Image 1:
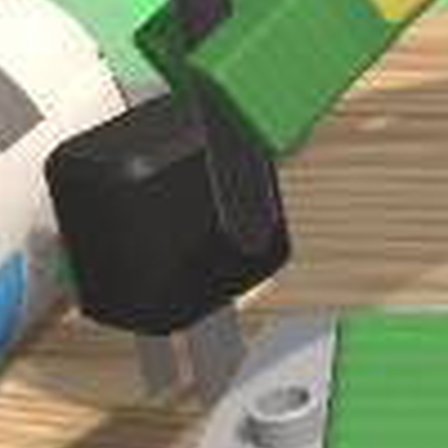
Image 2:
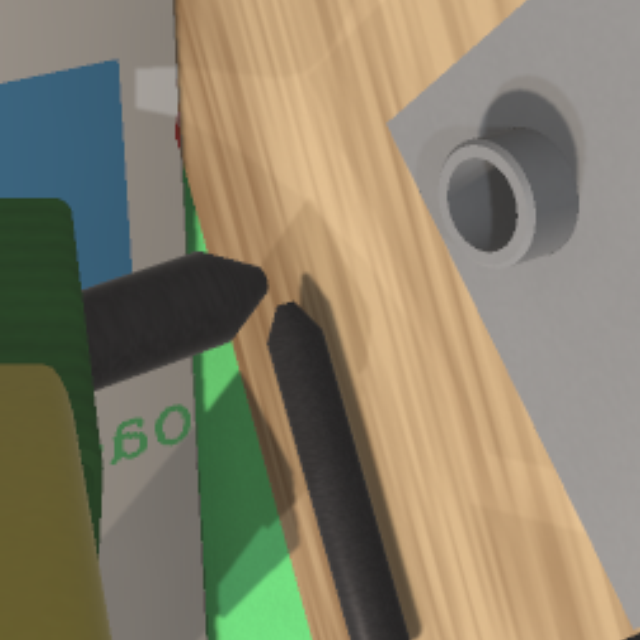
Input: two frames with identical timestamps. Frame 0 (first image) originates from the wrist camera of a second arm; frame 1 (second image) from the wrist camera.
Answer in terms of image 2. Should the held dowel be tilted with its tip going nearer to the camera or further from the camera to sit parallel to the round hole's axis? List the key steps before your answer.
If it were straight, the held dowel would be seen about 56° from end-on
It's seen about 61° from end-on
Its tail end leans 61 - 56 = 5° further from the camera, so its tip points nearer to the camera
=> Further
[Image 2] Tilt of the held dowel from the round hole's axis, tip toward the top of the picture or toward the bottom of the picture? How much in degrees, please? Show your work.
Tip at [259, 280]
10 mm back along its center line: [138, 322]
If it were straight, that would be at [141, 314]
The difference has a component of 7.3 px toward the bottom of the picture
At about 14.55 px/mm, that's 7.3 / 14.55 = 0.5 mm
Its tail end leans asin(0.5 / 10) = 3° that way, so its tip points toward the top of the picture
=> 3° up
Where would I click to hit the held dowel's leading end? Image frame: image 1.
[256, 250]
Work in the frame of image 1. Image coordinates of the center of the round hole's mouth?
[282, 400]
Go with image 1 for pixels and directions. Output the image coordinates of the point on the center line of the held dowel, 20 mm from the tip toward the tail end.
[224, 104]
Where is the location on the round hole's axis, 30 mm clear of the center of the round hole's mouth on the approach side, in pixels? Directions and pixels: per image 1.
[236, 185]
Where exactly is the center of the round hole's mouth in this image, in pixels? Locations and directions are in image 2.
[481, 205]
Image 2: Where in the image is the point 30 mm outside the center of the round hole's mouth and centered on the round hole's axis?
[152, 298]
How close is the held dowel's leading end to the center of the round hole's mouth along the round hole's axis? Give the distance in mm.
21.2 mm
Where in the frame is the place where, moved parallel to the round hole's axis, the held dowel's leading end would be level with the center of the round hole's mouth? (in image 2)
[485, 215]
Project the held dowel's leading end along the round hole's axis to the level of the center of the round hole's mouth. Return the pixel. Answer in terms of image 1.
[288, 400]
